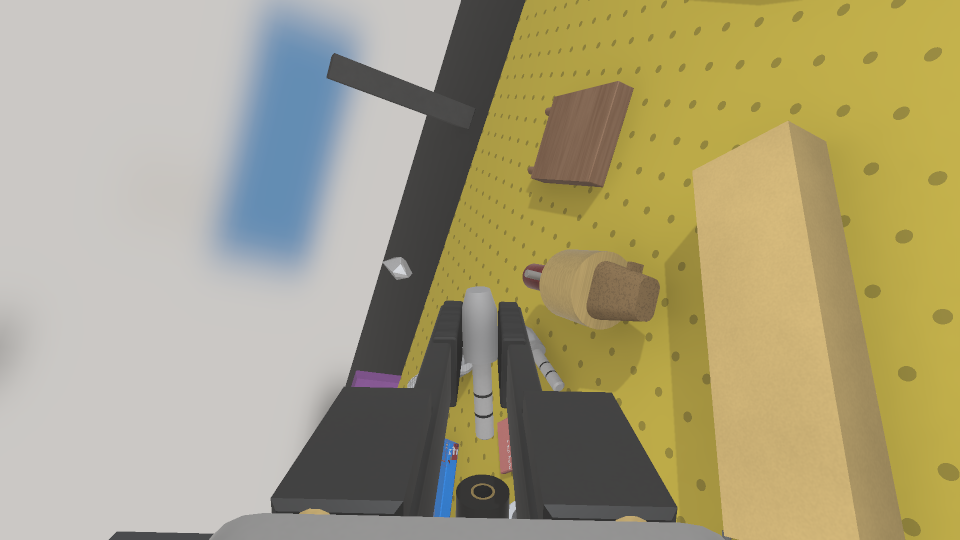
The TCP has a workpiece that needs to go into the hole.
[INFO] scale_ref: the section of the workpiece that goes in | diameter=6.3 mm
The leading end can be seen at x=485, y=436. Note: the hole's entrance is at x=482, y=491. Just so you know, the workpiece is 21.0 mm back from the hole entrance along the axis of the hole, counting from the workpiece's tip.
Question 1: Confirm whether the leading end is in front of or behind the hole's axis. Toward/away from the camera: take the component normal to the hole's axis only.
Behind
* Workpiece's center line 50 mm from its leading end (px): x=478, y=299
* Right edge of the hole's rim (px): x=492, y=491
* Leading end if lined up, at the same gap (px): x=483, y=438
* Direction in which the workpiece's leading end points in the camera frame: [0.04, 0.97, 0.24]
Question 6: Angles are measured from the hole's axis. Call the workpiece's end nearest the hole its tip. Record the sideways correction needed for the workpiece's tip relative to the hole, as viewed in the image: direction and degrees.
Left, 3°
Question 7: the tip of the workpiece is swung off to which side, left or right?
right
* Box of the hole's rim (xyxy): [473, 485, 492, 497]
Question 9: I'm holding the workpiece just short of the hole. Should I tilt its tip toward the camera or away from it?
Toward the camera.
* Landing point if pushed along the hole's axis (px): x=483, y=489
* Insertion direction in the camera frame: [-0.02, 0.98, 0.21]
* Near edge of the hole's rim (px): x=482, y=497
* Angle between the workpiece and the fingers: 88°
